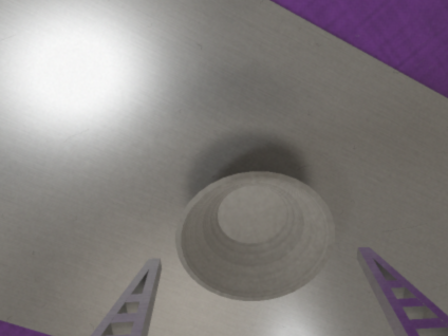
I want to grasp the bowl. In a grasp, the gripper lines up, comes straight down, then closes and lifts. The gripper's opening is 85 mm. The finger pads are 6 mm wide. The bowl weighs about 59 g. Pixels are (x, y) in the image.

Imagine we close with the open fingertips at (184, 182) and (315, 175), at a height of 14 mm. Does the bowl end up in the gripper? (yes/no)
no
